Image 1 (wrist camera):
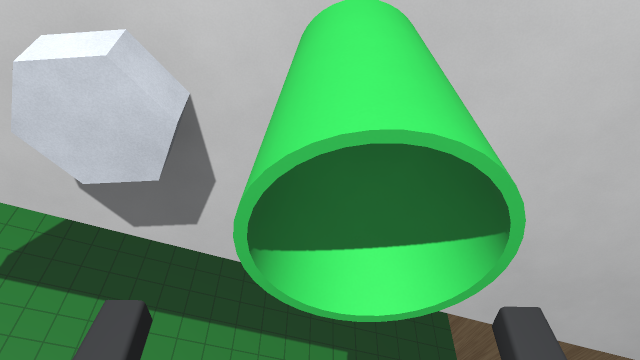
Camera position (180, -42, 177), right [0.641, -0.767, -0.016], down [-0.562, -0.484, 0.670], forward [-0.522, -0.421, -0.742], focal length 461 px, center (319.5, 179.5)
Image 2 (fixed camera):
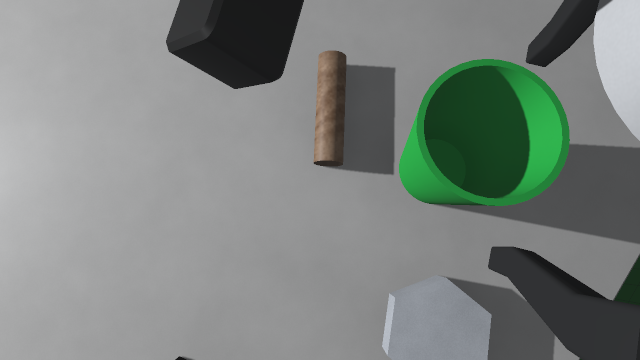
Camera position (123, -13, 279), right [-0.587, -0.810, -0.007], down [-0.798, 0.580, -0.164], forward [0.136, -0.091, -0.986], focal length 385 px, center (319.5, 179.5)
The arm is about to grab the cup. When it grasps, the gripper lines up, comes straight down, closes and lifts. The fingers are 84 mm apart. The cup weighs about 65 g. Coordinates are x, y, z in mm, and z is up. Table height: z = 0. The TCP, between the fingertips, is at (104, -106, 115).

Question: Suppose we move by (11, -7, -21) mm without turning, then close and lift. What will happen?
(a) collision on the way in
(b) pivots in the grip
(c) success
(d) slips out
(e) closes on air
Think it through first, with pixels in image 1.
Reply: Open fingertips: (212, 235) and (525, 240)
Their height above the table: 95 mm
Way in: clear.
The fingers overlap it by 5 mm from their tips.
Width at the pads: 72 mm
Once gripped, the pads press on it head-on.
Weight: about 65 g
Center of mass: (364, 127), 2 mm horizontally from the middle of where it's gripped
The pads can hold that.
Answer: c

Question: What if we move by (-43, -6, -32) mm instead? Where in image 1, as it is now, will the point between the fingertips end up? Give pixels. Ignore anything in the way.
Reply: (256, 291)

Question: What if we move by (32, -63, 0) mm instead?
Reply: (582, 351)
